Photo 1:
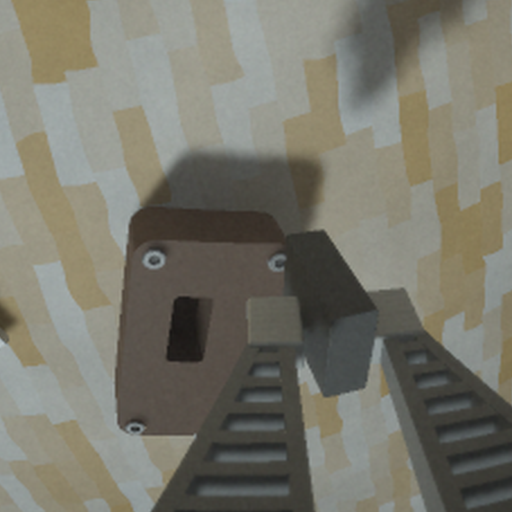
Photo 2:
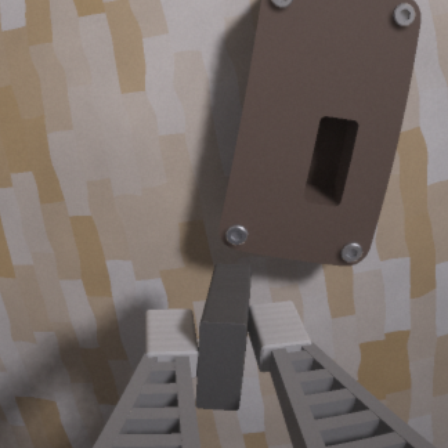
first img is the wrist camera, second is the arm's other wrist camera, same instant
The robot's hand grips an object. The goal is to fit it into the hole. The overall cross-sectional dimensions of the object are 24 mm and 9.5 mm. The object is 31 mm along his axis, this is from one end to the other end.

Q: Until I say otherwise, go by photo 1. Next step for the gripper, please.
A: Tilt the object's rear end 3° toward the viewer, pivoting on its leading end. Roll it 10° clockwise, as seen from its rear end. Move the object 33 mm to the left and 25 mm away from the viewer. Then push it straight in.
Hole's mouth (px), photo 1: [189, 331]
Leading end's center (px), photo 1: [303, 271]
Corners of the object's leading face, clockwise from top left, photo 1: [285, 234], [325, 228], [319, 305], [282, 311]
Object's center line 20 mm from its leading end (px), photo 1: [332, 324]
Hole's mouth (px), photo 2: [330, 162]
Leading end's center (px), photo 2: [231, 304]
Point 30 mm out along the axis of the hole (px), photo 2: [344, 199]
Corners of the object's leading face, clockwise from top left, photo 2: [214, 263], [252, 264], [246, 342], [211, 340]
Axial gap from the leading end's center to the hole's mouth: 23 mm
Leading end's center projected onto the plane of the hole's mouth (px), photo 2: [237, 265]
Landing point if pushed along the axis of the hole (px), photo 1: [277, 227]
